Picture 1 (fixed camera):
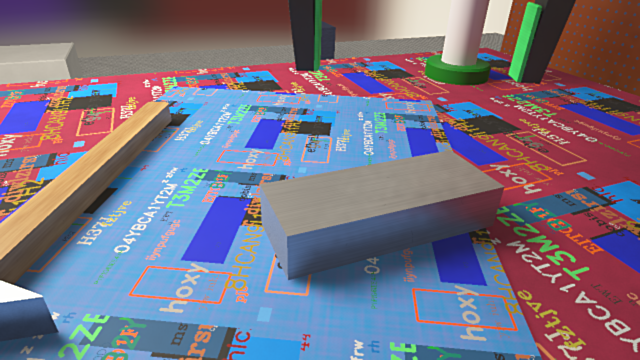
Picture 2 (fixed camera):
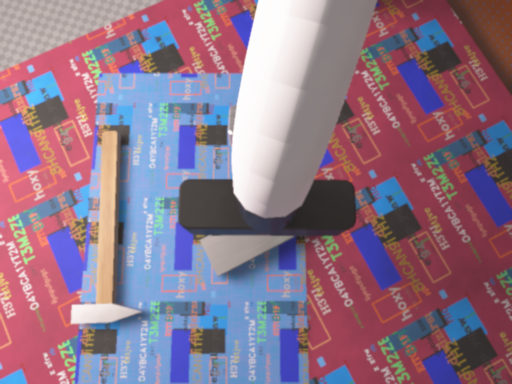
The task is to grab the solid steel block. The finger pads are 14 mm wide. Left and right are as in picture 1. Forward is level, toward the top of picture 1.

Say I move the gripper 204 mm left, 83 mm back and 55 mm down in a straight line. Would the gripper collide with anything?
No.
